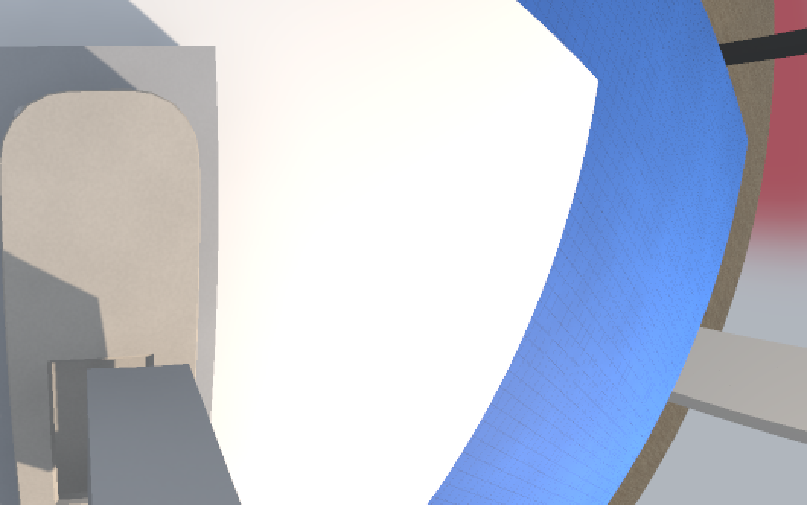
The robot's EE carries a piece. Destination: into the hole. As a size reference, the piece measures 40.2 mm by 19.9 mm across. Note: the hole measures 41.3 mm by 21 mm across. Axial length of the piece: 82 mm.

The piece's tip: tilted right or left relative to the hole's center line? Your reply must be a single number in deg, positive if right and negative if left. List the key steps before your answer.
Tip at [135, 440]
10 mm back along its center line: [140, 471]
If it were straight, that would be at [144, 466]
The difference has a component of 5.5 px left
At about 5.19 px/mm, that's 5.5 / 5.19 = 1.1 mm
Its tail end leans asin(1.1 / 10) = 6° that way, so its tip points right
Answer: 6

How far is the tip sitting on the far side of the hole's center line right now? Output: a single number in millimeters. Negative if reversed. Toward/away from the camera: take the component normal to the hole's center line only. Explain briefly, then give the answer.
Tip at [135, 440], hole at [101, 437]
Gap along the axis ≈ 9.7 mm
Pushed straight in, it lands at [127, 417]
Its miss has a component of 12.5 px closer to the camera
Scale that way ≈ 3.36 px/mm
Offset = 12.5 / 3.36 = 3.7 mm
Answer: -3.7

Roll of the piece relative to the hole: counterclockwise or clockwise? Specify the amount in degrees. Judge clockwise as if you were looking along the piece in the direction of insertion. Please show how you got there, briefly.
Across its tip, its midline runs from [87, 442] to [182, 436]
Matched to the hole, that would run from [87, 442] to [182, 436]
So it's rolled about 0°
Answer: 0°

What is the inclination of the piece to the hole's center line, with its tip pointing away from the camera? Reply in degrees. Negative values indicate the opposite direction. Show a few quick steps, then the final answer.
If it were straight, the piece would be seen about 37° from end-on
It's seen about 42° from end-on
Its tail end leans 42 - 37 = 5° farther from the camera, so its tip points closer to the camera
Answer: -5

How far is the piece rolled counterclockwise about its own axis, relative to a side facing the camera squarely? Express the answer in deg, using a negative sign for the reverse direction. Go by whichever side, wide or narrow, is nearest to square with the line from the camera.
-8

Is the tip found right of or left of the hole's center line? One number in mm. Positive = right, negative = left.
6.7

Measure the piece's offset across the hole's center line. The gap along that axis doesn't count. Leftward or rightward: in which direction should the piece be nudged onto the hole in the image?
Leftward

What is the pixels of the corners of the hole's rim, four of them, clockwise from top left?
[51, 364], [149, 358], [145, 494], [58, 502]

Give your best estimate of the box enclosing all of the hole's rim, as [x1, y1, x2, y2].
[51, 358, 149, 502]

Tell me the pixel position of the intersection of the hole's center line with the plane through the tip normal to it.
[107, 460]
